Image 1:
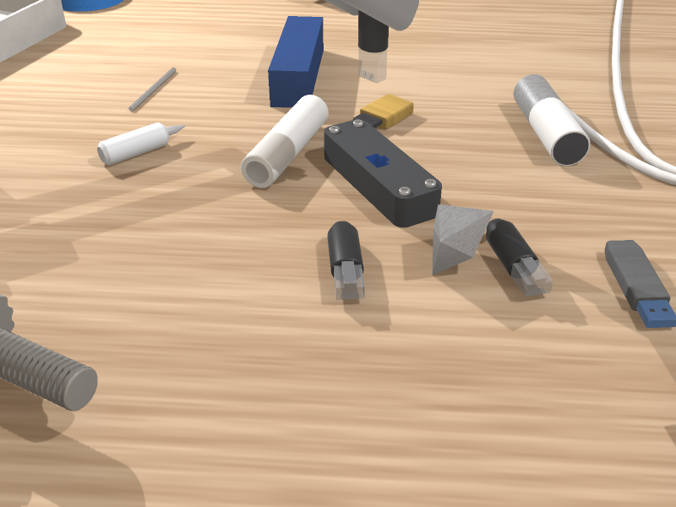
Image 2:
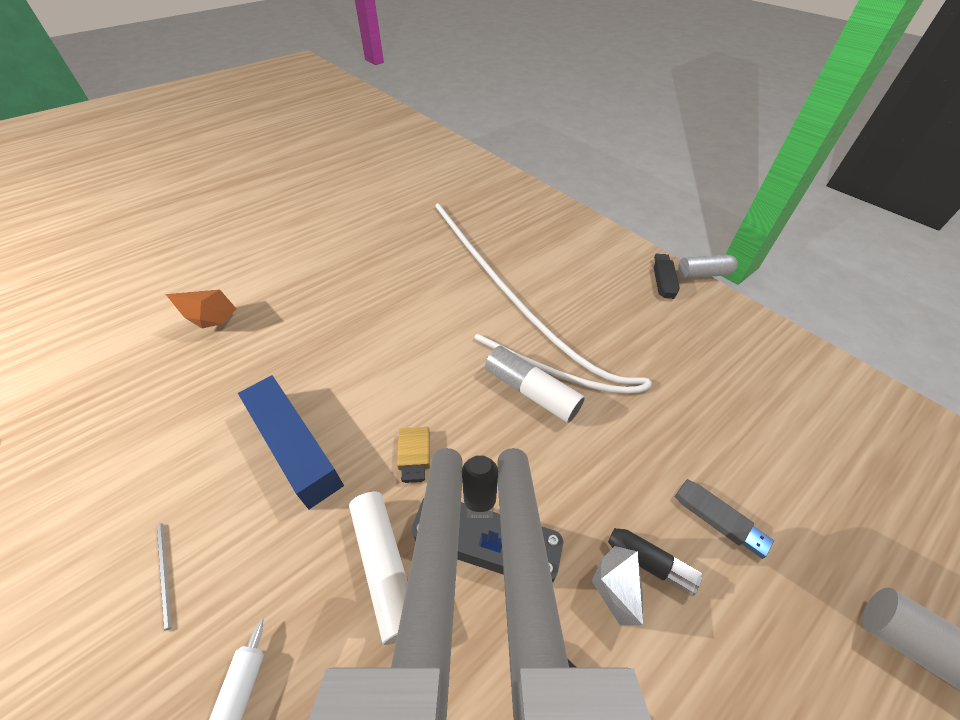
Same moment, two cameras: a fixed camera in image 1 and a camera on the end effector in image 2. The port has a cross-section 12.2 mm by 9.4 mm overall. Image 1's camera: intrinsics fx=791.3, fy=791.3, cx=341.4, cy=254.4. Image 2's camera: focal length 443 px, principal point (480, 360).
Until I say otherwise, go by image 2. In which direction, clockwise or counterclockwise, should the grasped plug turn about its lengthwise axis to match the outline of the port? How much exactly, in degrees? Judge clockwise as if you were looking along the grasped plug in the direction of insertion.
clockwise, 17.1°
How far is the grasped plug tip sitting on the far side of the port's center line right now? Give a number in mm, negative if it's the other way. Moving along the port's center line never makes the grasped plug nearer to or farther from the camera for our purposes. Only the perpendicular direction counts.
+1
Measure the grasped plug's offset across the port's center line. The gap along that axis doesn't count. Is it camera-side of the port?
No.
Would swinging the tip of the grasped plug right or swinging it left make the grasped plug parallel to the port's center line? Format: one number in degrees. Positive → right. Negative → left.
0.0
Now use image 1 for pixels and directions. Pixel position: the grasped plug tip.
(372, 77)
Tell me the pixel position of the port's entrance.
(377, 160)
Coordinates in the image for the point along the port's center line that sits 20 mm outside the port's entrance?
(378, 124)
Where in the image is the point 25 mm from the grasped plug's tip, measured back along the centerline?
(373, 25)
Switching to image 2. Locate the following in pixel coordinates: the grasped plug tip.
(479, 511)
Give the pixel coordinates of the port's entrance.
(491, 542)
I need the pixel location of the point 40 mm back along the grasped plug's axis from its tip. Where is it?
(479, 472)
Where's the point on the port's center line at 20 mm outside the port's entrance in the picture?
(491, 529)
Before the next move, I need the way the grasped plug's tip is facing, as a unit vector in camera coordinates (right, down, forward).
[0.00, 0.63, 0.77]
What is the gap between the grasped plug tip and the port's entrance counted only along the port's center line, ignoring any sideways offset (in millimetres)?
42 mm
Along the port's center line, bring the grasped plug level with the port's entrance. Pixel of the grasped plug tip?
(479, 540)
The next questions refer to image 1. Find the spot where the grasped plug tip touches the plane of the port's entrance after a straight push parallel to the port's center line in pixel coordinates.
(370, 155)
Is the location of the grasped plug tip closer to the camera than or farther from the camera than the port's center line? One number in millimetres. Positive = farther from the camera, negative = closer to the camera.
+5
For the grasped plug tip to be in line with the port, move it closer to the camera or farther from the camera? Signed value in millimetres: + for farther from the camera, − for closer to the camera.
-5
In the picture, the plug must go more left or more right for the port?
More right
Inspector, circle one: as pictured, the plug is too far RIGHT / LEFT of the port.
Left
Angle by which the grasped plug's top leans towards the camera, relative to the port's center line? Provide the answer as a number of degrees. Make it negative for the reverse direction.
0.0
